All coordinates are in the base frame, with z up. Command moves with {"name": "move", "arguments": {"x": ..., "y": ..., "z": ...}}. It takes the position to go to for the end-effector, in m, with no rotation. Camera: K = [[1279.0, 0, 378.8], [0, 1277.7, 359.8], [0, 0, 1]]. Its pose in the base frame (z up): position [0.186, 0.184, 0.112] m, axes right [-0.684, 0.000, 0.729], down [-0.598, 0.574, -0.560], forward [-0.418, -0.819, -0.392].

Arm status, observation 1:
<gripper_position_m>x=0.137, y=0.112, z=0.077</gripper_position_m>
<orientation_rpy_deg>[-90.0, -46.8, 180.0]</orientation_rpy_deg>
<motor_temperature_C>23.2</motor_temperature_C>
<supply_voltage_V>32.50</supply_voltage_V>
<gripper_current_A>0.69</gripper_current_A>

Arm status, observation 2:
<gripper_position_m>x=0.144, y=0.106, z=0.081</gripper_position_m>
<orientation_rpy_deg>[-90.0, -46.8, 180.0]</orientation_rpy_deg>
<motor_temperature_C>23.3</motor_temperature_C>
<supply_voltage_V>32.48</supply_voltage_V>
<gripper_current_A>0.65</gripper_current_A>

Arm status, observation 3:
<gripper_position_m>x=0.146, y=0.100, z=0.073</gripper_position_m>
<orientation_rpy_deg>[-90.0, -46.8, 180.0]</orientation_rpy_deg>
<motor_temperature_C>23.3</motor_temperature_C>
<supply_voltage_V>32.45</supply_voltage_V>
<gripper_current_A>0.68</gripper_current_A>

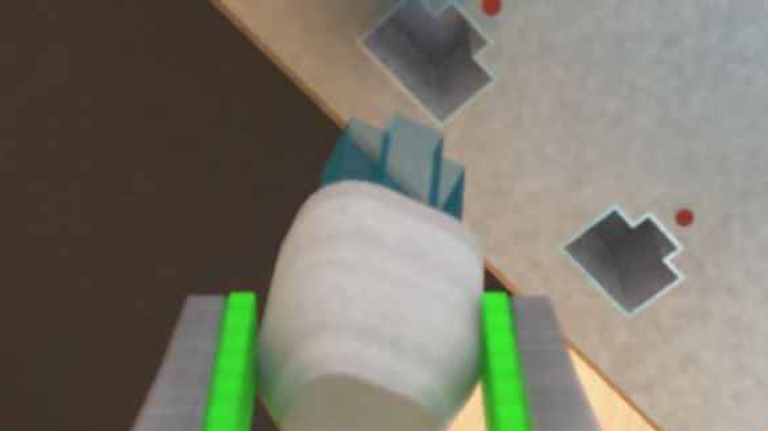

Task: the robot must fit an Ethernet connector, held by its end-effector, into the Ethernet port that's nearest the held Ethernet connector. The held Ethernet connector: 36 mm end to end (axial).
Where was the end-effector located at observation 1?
x=0.137, y=0.112, z=0.077
